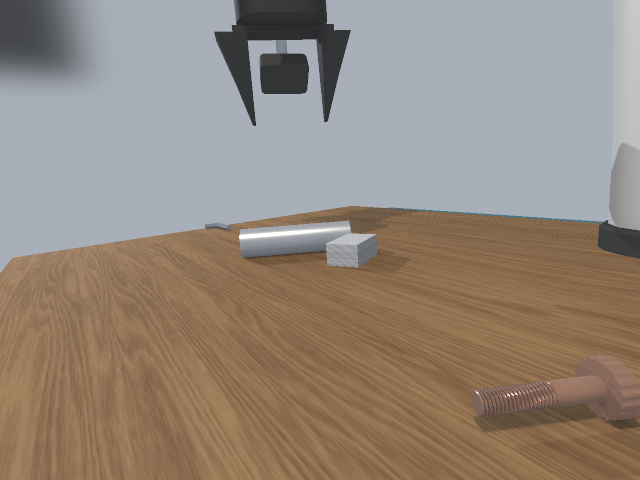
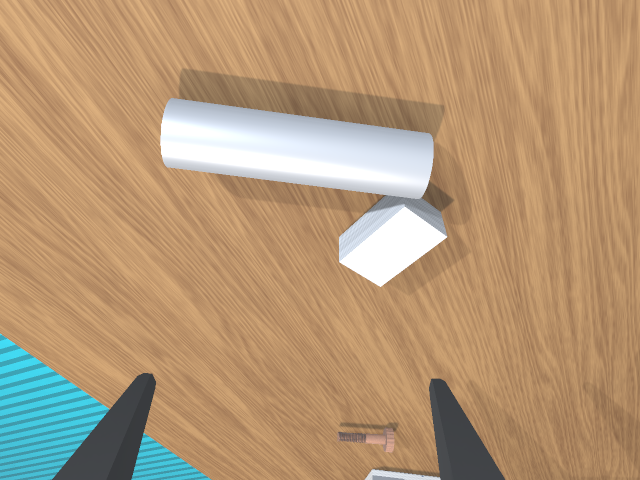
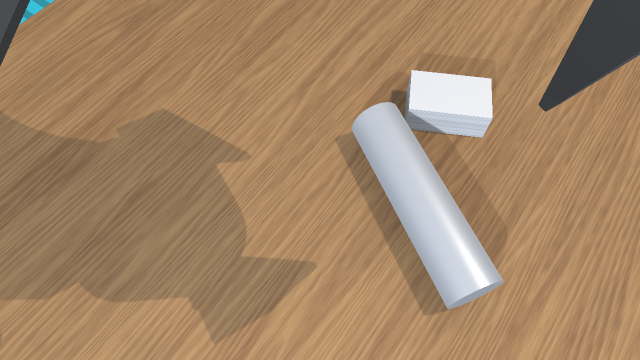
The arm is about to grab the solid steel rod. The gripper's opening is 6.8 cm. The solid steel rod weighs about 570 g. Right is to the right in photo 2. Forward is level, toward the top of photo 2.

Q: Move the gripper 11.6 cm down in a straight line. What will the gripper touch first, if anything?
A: The solid steel rod
